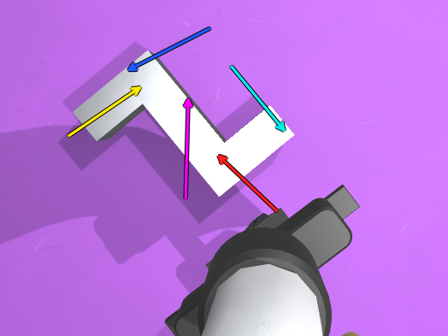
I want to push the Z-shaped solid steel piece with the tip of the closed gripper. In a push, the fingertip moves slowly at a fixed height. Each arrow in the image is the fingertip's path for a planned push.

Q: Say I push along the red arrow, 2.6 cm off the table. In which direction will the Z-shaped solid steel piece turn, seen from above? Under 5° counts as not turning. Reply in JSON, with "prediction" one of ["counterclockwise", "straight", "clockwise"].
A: {"prediction": "straight"}
